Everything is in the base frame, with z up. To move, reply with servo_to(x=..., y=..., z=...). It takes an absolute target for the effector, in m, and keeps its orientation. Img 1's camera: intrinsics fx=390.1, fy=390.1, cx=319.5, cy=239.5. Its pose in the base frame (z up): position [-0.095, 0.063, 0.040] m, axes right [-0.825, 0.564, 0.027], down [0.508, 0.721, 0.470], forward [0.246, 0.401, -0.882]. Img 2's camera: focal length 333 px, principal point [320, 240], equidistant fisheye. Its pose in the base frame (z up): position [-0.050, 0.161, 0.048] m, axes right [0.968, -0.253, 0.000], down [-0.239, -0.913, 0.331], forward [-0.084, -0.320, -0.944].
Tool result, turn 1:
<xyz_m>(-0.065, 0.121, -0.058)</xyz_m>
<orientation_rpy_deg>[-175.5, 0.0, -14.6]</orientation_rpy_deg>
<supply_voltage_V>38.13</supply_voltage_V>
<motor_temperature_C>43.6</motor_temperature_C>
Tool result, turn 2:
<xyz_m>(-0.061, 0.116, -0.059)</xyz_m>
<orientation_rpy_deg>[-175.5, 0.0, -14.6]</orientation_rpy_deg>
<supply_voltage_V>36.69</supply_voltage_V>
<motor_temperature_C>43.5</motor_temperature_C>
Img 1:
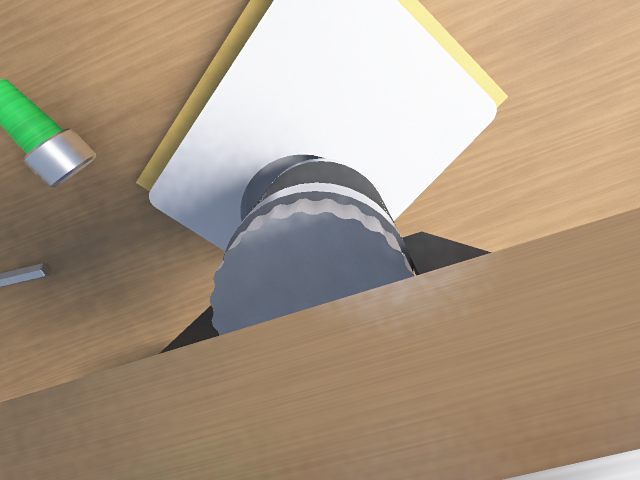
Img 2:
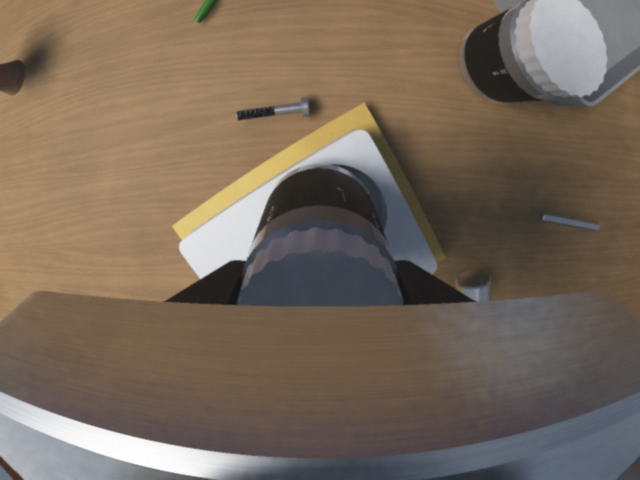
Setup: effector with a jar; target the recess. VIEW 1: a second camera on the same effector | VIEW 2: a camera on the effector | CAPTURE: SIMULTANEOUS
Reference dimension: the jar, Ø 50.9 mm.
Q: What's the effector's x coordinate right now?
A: -0.061 m
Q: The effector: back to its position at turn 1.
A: servo_to(x=-0.065, y=0.121, z=-0.058)
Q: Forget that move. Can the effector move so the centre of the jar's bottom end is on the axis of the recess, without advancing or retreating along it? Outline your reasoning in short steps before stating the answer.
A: Now at (-0.061, 0.116, -0.059)
Move by (0.006, -0.005, 0.000)
x: -0.061 + 0.006 = -0.055
y: 0.116 - 0.005 = 0.111
z: -0.059 + 0.000 = -0.059
Final answer: servo_to(x=-0.055, y=0.111, z=-0.059)
